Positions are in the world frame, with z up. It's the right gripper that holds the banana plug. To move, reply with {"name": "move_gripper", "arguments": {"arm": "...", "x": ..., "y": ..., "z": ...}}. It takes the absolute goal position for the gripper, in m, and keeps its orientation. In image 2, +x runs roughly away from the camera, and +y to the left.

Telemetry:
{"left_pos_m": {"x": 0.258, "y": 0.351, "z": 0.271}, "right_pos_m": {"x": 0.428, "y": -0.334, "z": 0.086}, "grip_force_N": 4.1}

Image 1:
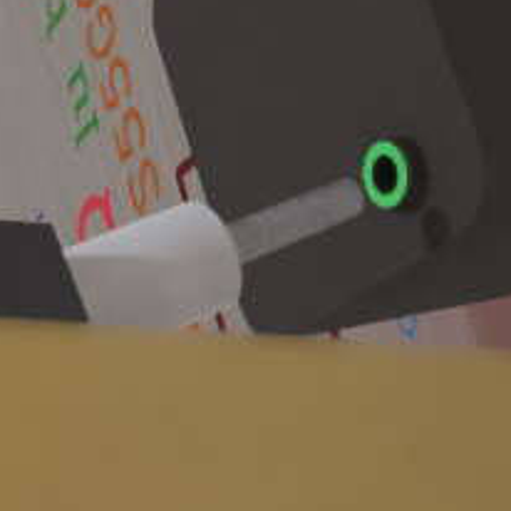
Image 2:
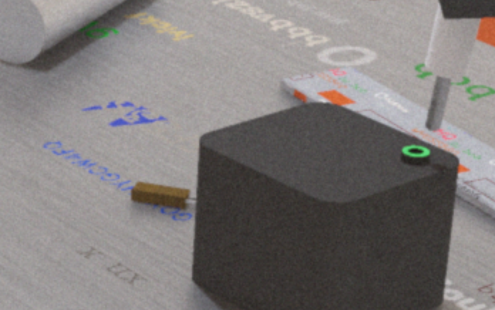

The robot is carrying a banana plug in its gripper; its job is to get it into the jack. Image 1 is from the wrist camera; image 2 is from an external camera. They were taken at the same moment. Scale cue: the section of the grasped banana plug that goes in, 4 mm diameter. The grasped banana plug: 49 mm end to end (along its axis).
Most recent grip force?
4.1 N
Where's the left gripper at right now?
{"x": 0.258, "y": 0.351, "z": 0.271}
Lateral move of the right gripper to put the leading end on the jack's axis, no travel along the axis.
{"name": "move_gripper", "arguments": {"arm": "right", "x": 0.428, "y": -0.331, "z": 0.086}}
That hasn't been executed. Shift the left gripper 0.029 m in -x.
{"name": "move_gripper", "arguments": {"arm": "left", "x": 0.229, "y": 0.351, "z": 0.271}}
